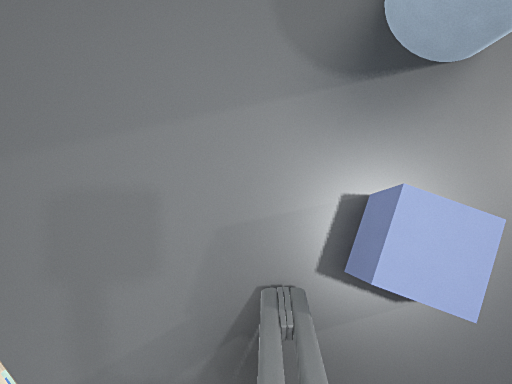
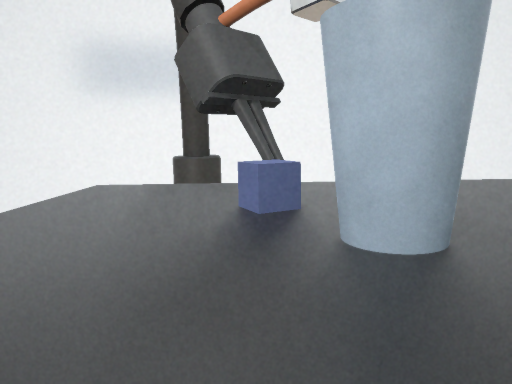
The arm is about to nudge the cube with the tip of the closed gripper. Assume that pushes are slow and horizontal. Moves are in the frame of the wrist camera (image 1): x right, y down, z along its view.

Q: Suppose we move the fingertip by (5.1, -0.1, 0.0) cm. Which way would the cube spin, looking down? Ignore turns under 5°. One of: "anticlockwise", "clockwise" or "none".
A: anticlockwise

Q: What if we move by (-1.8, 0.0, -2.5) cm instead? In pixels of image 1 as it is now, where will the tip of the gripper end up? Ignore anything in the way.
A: (238, 314)

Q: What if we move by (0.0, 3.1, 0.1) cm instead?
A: (282, 365)
